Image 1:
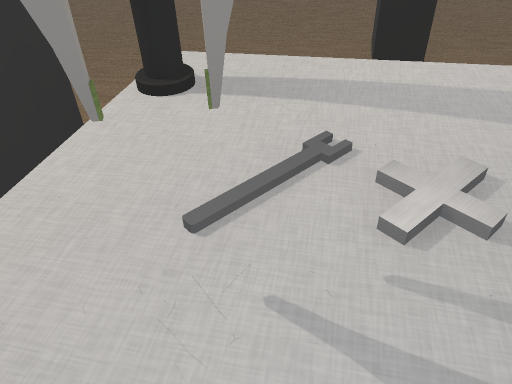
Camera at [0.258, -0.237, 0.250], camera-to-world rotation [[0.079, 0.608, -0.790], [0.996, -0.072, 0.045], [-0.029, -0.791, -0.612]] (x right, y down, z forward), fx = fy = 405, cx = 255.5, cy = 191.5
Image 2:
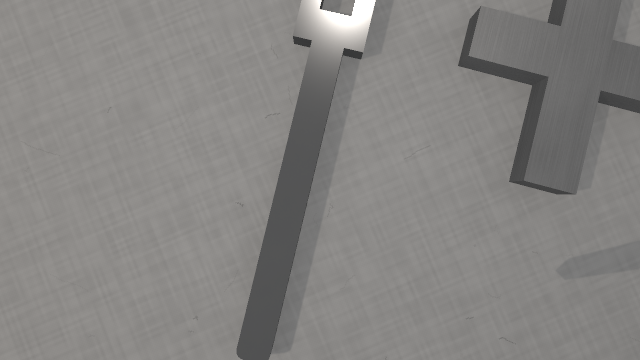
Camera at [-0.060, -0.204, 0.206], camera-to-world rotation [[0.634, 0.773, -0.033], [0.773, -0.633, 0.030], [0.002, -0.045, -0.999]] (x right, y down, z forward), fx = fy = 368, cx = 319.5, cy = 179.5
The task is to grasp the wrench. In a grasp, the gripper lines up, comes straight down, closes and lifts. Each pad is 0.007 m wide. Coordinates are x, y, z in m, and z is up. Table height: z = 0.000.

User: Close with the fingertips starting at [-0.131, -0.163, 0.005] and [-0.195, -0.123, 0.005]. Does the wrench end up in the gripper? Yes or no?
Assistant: No
